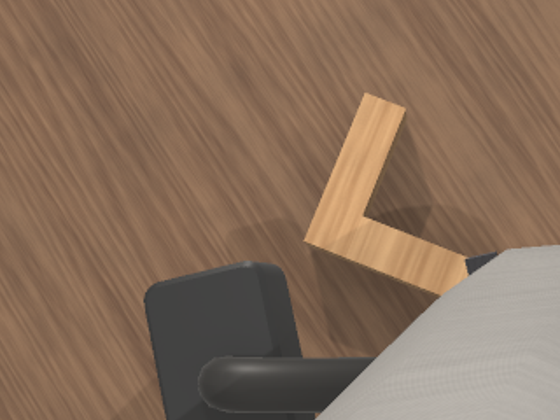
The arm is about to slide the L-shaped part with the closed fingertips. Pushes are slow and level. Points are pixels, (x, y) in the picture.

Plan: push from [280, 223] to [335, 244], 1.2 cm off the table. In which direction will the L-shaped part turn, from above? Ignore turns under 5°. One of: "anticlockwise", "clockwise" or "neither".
anticlockwise
